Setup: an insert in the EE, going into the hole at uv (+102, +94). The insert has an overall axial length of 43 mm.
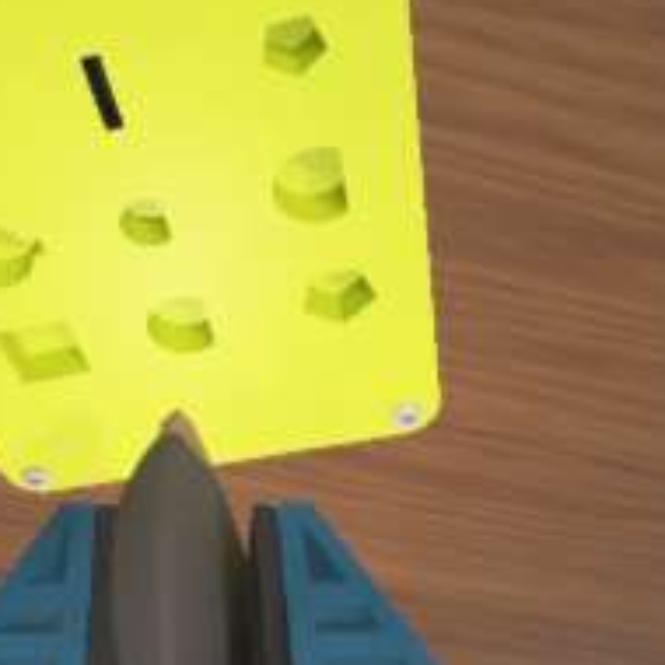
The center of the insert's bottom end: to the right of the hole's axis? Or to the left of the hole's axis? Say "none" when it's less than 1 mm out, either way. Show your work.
Tip at (185, 417), hole at (102, 94)
Gap along the axis ≈ 26.8 mm
Pushed straight in, it lands at (182, 270)
Its miss has a component of 84.5 px right
Scale that way ≈ 7.75 px/mm
Offset = 84.5 / 7.75 = 10.9 mm
Final answer: right
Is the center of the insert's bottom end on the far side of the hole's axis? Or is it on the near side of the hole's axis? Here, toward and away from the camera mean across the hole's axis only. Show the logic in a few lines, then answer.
Tip at (185, 417), hole at (102, 94)
Gap along the axis ≈ 26.8 mm
Pushed straight in, it lands at (182, 270)
Its miss has a component of 172.3 px to the far side
Scale that way ≈ 6.41 px/mm
Offset = 172.3 / 6.41 = 26.9 mm
Final answer: far side
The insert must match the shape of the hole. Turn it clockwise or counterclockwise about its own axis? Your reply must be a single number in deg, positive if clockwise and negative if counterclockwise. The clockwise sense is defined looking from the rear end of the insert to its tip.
+14
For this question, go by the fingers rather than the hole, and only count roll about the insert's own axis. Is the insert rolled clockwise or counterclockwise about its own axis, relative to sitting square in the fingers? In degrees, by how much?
29 deg counterclockwise
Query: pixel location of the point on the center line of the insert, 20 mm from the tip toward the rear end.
(187, 564)
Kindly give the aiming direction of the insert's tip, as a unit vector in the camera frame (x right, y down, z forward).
[0.00, -0.73, 0.68]
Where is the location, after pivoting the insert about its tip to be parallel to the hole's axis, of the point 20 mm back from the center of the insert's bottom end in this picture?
(187, 564)
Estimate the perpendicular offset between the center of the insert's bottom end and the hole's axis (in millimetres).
29.0
